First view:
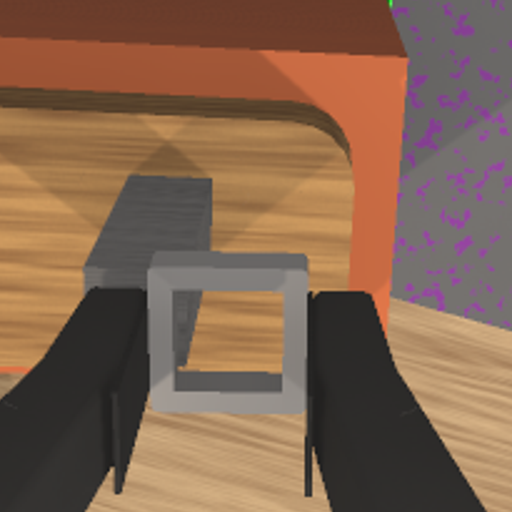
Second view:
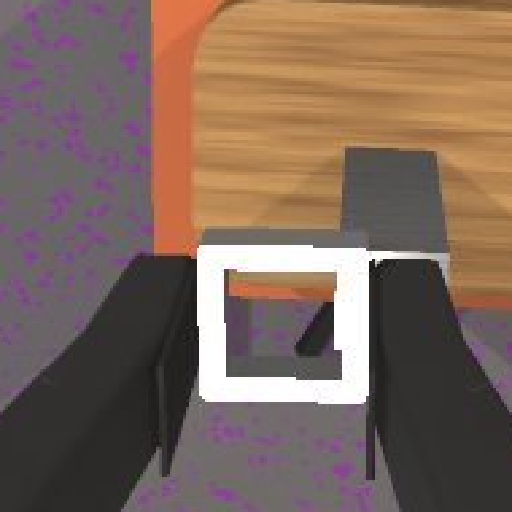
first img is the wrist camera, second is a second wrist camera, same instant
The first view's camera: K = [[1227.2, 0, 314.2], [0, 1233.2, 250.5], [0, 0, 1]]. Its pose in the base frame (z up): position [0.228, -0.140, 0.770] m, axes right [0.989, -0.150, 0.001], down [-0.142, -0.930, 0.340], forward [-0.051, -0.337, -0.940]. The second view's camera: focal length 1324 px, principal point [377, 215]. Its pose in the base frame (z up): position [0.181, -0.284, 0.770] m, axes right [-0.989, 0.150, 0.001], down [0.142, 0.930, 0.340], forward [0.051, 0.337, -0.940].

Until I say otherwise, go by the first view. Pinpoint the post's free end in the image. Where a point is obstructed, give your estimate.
[135, 317]

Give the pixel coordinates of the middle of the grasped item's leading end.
[231, 322]

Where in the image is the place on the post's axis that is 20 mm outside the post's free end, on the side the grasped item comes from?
[115, 375]

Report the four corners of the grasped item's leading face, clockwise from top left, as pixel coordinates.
[152, 249], [308, 252], [305, 393], [156, 390]

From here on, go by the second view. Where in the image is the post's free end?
[391, 302]

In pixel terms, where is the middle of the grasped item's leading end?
[287, 304]

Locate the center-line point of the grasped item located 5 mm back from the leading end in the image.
[284, 319]

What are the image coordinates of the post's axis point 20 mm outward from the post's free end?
[392, 365]

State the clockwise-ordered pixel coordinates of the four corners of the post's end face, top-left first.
[338, 248], [450, 253], [442, 355], [333, 350]

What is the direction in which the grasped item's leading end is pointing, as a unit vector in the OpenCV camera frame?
[0.00, -0.34, 0.94]

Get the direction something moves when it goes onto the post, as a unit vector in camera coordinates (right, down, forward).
[0.00, -0.34, 0.94]

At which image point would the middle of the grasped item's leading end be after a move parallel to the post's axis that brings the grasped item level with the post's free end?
[287, 300]

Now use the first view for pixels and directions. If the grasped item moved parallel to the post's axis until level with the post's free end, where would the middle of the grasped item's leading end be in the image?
[231, 319]

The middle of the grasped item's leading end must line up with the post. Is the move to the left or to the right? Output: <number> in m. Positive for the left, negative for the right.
0.0143

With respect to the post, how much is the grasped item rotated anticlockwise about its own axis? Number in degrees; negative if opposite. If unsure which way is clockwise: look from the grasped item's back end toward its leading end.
1.7
